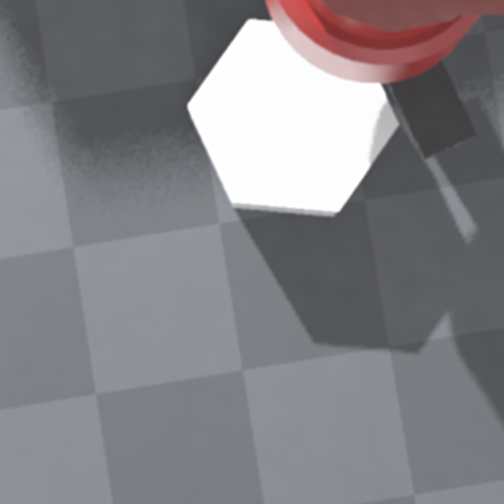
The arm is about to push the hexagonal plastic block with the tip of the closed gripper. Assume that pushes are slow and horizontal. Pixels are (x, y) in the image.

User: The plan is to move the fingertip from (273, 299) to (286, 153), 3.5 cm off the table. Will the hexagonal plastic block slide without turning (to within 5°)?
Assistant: Yes.

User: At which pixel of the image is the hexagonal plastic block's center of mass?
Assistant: (291, 120)

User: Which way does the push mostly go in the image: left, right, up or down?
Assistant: up
